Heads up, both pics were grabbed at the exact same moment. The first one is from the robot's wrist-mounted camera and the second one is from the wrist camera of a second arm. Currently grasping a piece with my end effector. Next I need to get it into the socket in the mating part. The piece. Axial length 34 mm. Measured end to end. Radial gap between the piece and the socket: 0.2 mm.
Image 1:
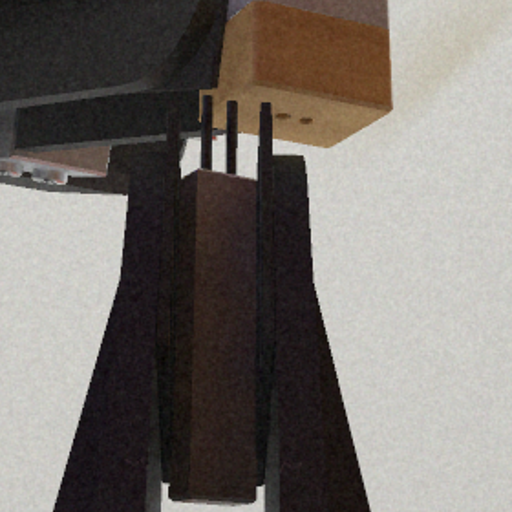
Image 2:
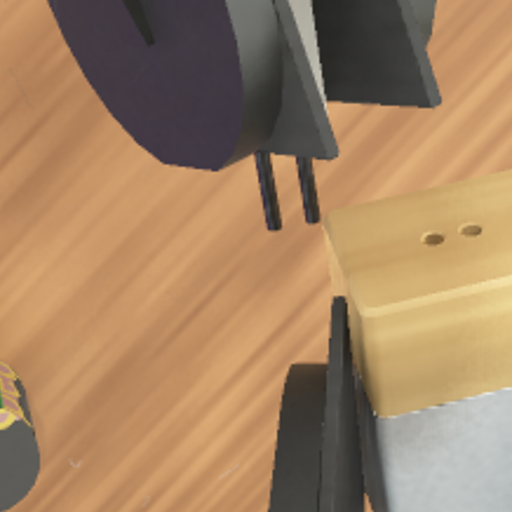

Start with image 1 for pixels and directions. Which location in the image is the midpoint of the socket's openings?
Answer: x=294, y=118
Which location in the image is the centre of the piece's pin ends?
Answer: x=219, y=99
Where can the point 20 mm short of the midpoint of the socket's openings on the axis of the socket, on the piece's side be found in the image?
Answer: x=296, y=329
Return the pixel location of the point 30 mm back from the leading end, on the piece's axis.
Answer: x=213, y=447
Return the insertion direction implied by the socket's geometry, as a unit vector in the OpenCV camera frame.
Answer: [0.02, -0.90, 0.44]
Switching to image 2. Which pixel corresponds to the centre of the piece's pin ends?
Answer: x=294, y=223
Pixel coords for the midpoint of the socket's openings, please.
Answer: x=452, y=233
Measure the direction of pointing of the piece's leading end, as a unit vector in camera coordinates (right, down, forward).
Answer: [0.09, 0.84, 0.54]
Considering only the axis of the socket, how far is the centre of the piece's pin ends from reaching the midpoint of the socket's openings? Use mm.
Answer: 1 mm
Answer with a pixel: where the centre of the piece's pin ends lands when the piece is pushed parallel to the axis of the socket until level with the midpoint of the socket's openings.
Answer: x=296, y=237
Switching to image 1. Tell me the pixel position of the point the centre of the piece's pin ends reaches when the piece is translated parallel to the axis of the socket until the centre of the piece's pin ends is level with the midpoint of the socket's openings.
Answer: x=220, y=88
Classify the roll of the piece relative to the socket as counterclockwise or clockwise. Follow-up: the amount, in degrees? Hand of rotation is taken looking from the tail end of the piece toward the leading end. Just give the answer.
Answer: Clockwise, 4°
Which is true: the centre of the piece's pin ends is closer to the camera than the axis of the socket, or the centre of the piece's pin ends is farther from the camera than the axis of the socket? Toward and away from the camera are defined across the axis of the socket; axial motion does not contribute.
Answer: Closer
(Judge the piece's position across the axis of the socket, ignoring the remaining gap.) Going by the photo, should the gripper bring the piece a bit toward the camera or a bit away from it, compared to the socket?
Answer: A bit away from the camera, 8 mm.
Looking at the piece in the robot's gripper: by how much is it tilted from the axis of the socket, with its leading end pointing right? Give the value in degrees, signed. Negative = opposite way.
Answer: 0
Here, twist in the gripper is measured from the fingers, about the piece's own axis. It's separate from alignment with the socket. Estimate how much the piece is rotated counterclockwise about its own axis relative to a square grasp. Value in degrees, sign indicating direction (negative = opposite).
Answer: -29
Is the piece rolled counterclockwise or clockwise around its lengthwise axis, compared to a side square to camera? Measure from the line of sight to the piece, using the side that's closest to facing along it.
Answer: Clockwise
